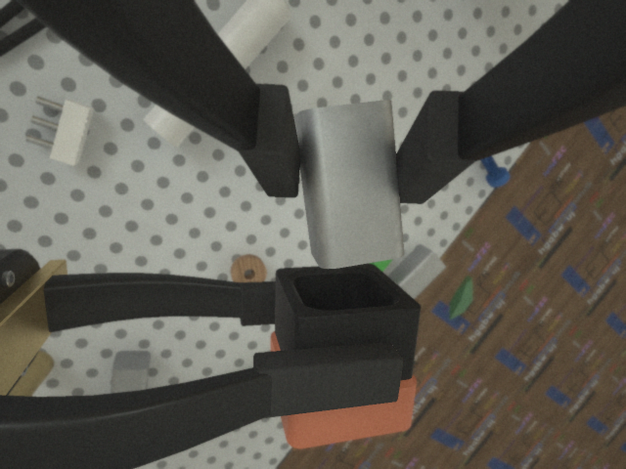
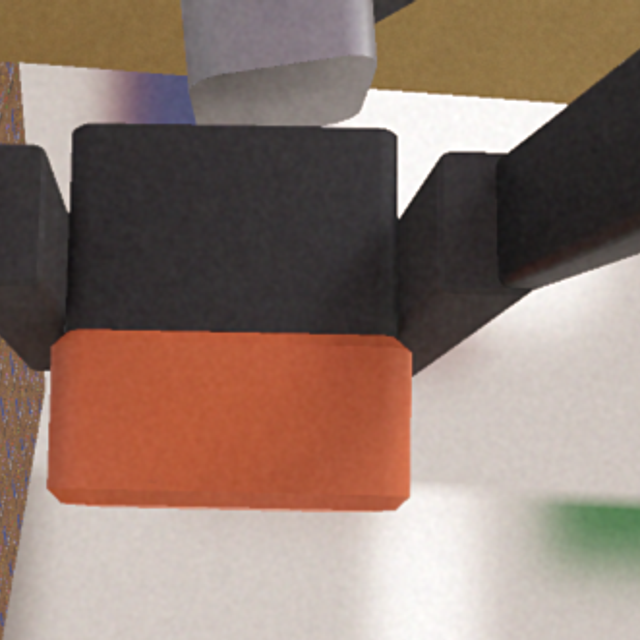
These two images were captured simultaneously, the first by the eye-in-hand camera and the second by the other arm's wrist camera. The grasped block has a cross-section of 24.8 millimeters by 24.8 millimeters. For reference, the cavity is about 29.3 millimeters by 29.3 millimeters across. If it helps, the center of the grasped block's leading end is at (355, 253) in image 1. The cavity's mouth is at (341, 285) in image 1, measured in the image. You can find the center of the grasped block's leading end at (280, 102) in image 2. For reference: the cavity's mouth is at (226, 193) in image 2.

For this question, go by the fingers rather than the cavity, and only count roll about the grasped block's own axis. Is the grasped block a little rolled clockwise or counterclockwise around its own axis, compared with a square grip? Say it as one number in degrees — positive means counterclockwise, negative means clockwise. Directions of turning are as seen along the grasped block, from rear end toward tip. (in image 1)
11
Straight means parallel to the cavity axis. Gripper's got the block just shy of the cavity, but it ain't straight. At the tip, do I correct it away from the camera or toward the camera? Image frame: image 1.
Away
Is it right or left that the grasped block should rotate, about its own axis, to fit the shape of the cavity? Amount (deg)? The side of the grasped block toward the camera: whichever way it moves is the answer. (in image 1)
right, 6°
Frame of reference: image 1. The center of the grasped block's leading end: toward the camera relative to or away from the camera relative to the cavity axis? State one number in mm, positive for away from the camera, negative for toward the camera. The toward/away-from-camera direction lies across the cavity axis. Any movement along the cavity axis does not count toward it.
-7
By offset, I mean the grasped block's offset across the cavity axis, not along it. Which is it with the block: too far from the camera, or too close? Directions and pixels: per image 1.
Too close to the camera, 7 mm.
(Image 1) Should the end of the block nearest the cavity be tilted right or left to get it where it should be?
left
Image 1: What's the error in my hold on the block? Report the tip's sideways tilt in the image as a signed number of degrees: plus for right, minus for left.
10°
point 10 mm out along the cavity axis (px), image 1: (343, 257)
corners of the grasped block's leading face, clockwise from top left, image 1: (309, 250), (381, 239), (409, 256), (321, 271)
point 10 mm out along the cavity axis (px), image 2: (228, 124)
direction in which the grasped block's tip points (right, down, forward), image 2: [0.10, 0.99, 0.08]
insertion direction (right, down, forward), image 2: [-0.02, 1.00, -0.07]
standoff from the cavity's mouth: 14 mm
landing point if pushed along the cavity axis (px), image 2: (279, 196)
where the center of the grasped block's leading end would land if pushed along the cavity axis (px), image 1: (351, 295)
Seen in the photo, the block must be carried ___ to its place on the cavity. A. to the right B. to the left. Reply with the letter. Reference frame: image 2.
B
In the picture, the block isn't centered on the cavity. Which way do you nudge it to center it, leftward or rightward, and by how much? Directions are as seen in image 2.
Leftward, 7 mm
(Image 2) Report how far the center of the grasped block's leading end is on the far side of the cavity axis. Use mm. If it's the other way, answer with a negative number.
1
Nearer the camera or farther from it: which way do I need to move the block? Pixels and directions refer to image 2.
Nearer the camera.
